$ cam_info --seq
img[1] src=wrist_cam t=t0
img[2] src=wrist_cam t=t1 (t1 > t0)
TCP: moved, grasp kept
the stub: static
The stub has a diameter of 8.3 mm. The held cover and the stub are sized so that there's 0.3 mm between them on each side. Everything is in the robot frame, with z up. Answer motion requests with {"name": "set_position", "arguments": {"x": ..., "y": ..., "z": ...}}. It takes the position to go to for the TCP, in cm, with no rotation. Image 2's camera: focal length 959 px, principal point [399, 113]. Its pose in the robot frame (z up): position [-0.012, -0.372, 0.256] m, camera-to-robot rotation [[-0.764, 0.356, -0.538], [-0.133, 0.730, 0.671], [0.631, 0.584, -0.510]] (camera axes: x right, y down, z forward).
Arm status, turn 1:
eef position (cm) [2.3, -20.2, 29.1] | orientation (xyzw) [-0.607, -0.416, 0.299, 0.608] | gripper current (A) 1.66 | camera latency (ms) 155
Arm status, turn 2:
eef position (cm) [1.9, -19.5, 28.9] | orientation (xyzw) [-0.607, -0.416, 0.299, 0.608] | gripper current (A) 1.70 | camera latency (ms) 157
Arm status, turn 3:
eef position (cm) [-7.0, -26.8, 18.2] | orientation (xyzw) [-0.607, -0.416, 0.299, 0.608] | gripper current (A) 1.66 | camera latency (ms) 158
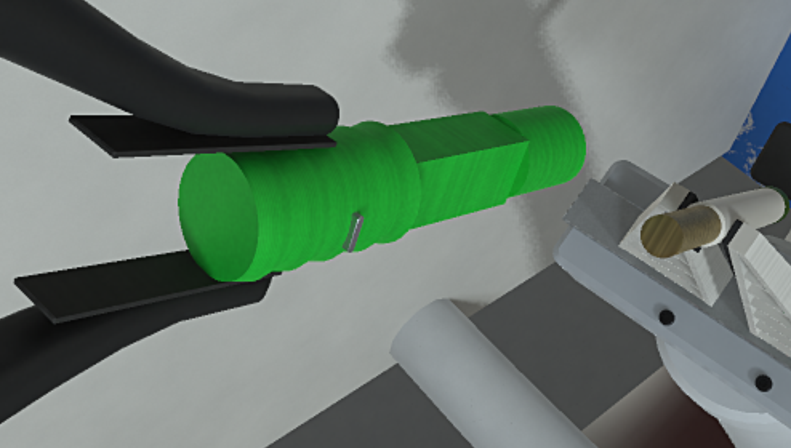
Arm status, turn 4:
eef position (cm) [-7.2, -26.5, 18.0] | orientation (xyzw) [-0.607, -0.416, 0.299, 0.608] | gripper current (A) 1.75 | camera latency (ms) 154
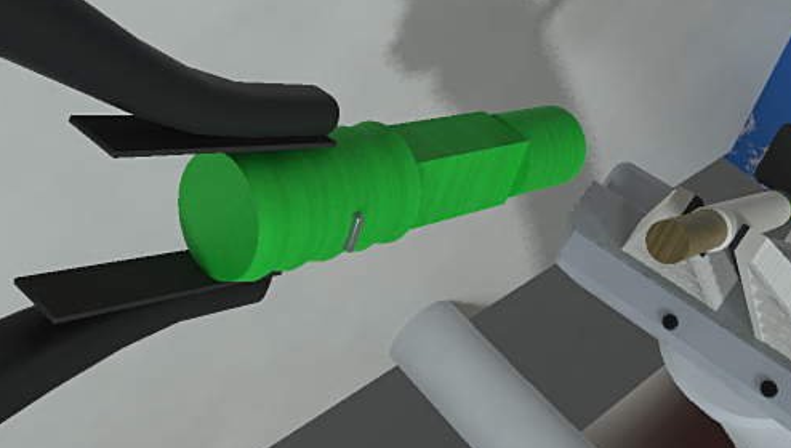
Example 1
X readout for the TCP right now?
-7.2 cm
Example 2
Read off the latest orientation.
[-0.607, -0.416, 0.299, 0.608]
